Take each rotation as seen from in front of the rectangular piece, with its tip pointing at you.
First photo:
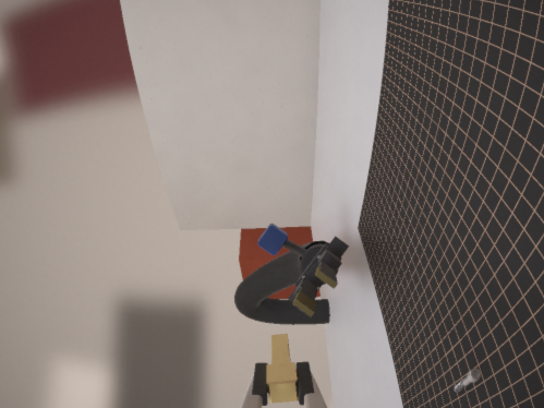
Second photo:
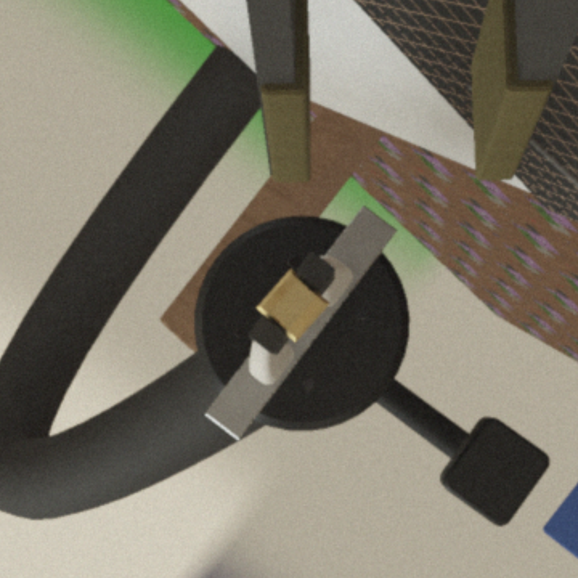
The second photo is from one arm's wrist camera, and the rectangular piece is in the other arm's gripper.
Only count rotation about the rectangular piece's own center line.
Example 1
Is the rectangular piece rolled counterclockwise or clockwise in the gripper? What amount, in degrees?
4.2 degrees clockwise
